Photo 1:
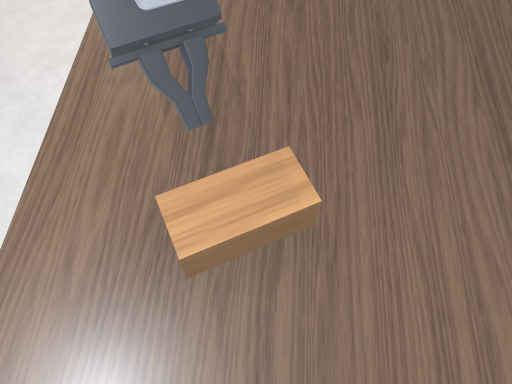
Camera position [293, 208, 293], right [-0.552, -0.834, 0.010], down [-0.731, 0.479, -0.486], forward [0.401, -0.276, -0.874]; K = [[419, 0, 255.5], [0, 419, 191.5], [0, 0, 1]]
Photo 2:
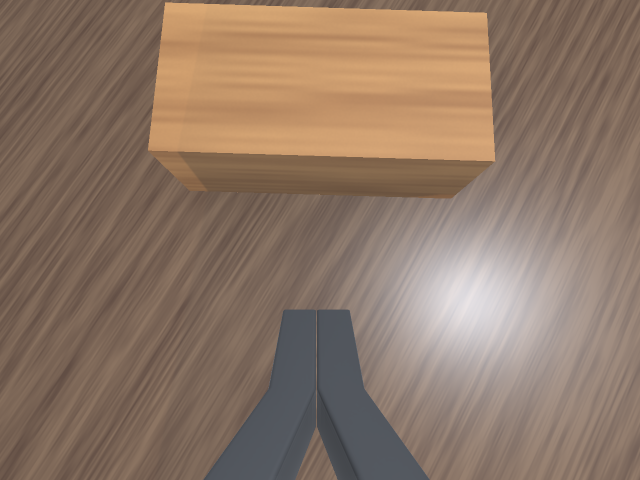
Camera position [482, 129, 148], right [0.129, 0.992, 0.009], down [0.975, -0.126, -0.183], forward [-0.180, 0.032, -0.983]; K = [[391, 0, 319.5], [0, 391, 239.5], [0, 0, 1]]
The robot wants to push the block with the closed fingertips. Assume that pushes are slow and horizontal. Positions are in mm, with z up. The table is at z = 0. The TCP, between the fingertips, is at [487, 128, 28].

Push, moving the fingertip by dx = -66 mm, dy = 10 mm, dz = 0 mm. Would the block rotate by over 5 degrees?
No

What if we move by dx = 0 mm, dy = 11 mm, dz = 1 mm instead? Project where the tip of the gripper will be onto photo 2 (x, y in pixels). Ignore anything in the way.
[352, 327]

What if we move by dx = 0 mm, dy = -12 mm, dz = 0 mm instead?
[276, 338]

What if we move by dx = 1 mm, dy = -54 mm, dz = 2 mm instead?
[130, 362]

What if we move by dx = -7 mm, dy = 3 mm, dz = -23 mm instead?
[320, 307]

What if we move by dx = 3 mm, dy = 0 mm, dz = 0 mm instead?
[317, 343]
